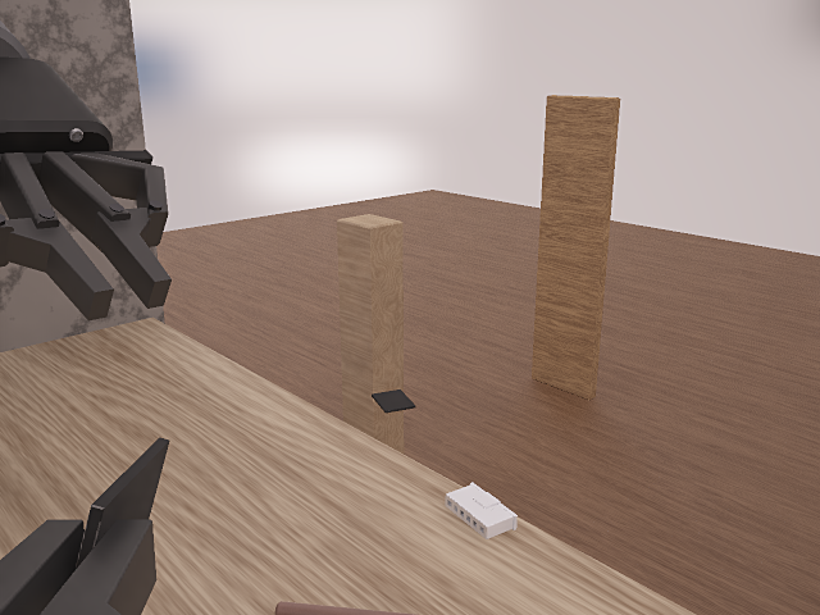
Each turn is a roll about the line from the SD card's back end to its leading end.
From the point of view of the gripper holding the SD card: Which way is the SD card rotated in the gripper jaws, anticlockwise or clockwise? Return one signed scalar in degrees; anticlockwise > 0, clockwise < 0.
-17
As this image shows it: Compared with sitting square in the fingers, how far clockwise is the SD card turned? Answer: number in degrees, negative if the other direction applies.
17
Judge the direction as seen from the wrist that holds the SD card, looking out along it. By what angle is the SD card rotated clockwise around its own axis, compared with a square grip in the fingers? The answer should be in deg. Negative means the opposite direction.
17
